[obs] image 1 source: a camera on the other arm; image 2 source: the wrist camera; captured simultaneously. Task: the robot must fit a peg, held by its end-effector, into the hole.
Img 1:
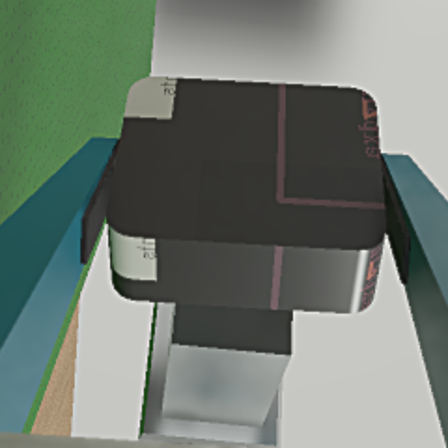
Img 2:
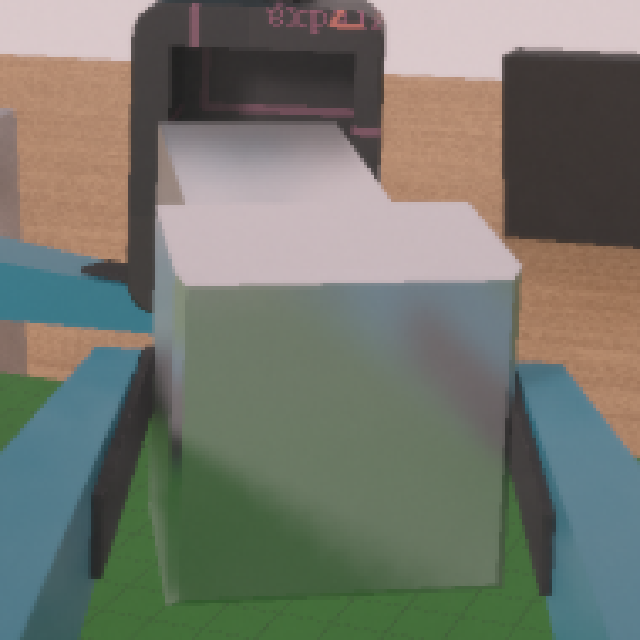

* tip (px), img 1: [235, 290]
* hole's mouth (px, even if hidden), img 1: [265, 219]
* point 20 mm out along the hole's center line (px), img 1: [260, 283]
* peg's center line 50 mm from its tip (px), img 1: [215, 369]
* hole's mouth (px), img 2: [260, 140]
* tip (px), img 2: [245, 208]
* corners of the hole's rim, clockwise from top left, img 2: [170, 45], [355, 52], [348, 235], [166, 227]
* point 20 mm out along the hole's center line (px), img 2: [247, 166]
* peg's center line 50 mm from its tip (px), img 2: [305, 347]
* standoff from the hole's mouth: 23.1 mm
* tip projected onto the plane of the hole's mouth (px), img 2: [259, 174]
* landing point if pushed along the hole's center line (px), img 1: [238, 217]

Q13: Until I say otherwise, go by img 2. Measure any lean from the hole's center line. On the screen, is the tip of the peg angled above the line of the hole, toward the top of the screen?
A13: Yes

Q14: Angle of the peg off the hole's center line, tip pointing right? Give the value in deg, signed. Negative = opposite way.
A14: -12

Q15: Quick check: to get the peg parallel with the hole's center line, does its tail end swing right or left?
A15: left

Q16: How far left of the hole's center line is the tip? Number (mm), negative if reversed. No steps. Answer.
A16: 0.1

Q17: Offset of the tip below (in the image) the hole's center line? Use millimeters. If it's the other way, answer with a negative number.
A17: 5.0

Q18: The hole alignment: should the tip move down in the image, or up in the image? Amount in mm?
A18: up, 5.0 mm
